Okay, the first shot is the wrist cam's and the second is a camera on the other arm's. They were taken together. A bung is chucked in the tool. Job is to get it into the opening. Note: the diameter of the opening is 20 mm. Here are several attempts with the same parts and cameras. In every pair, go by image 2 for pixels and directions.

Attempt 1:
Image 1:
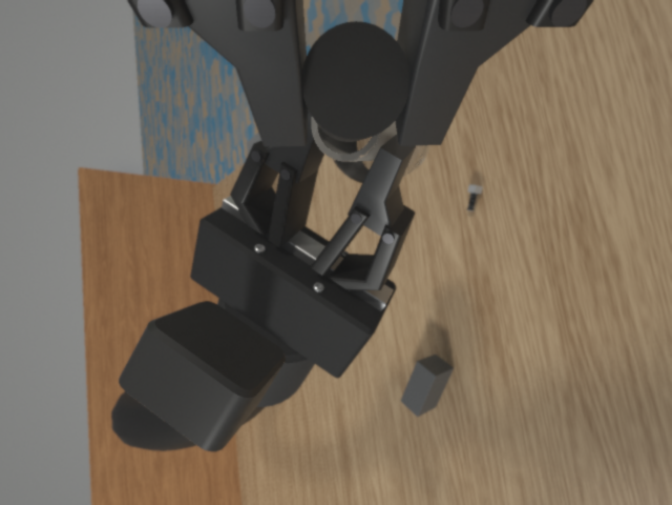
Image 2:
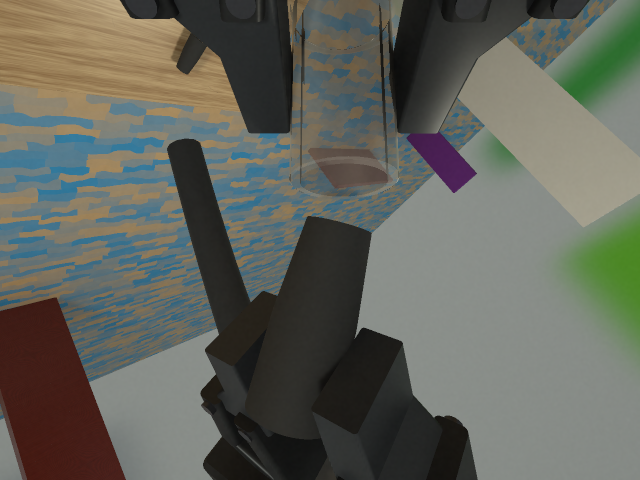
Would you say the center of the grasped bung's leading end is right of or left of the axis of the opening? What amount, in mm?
left, 1.2 mm

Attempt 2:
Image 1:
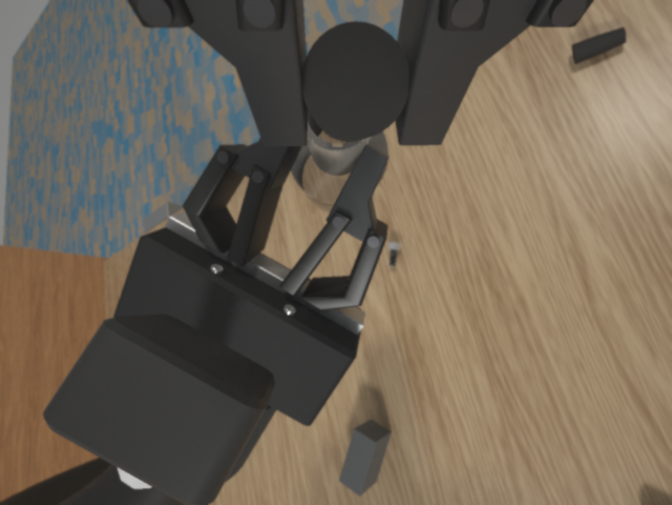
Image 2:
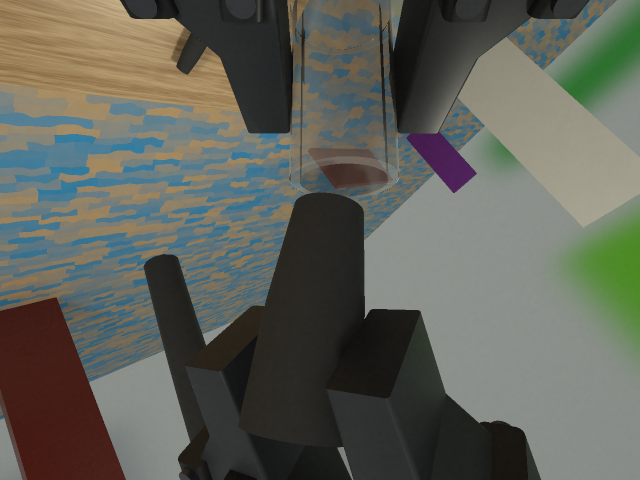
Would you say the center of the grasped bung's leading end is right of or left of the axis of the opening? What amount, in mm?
left, 3.4 mm

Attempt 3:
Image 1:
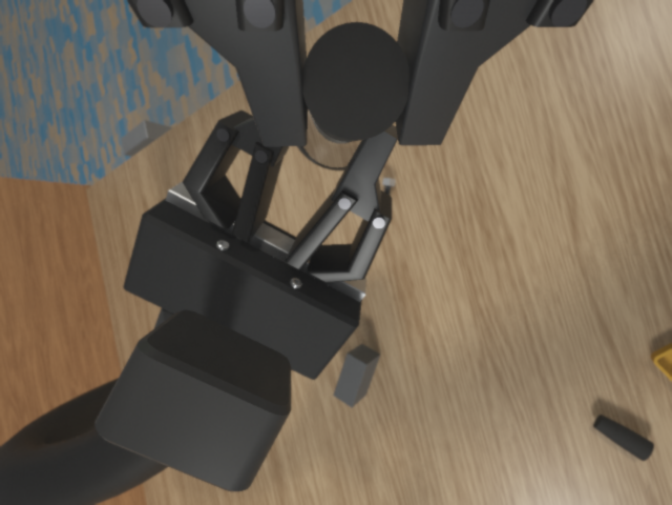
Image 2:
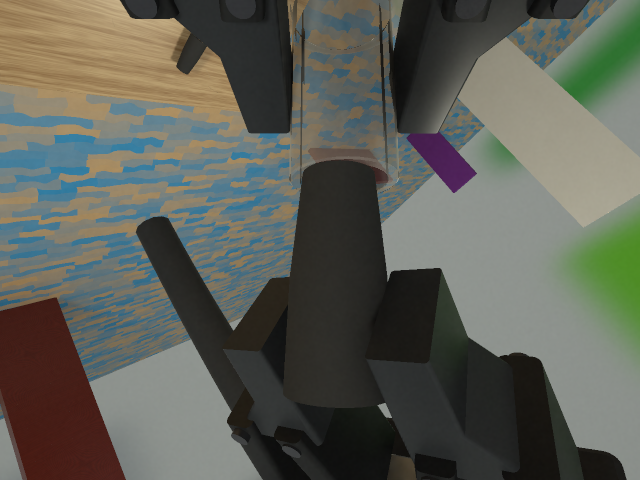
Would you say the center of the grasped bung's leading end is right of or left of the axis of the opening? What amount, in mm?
left, 1.2 mm

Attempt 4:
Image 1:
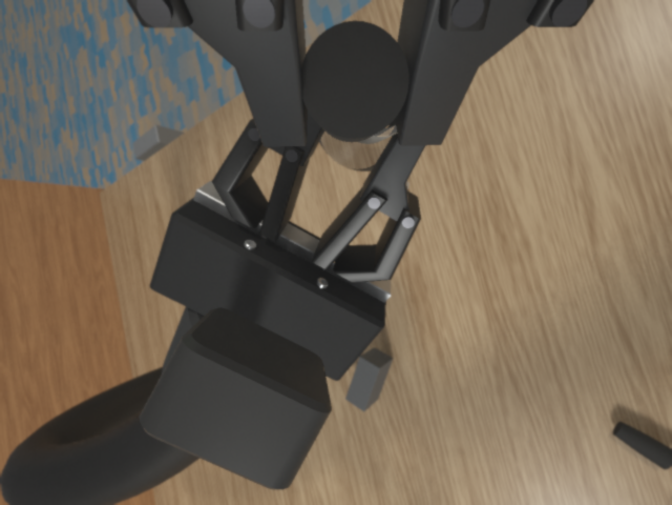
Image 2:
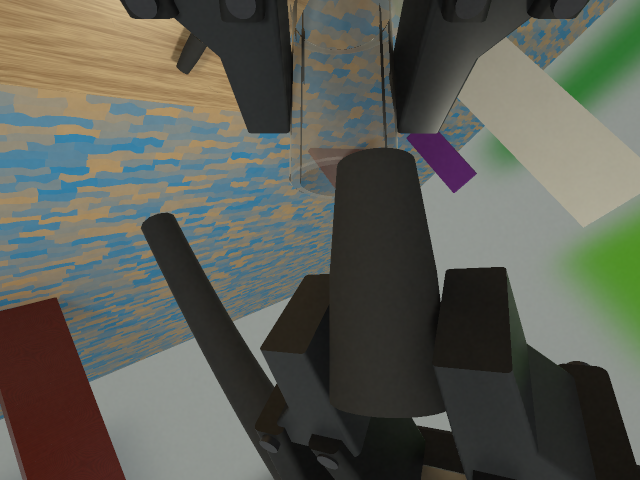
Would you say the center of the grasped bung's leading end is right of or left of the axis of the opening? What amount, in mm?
right, 6.7 mm

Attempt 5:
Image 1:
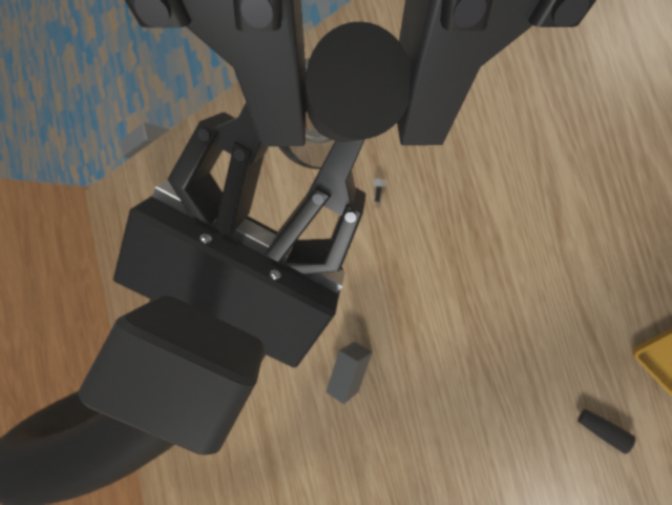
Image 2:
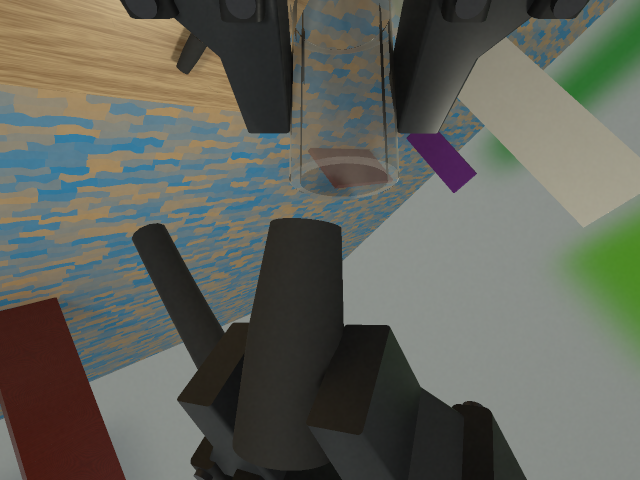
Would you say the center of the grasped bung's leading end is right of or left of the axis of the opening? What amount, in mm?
left, 8.4 mm
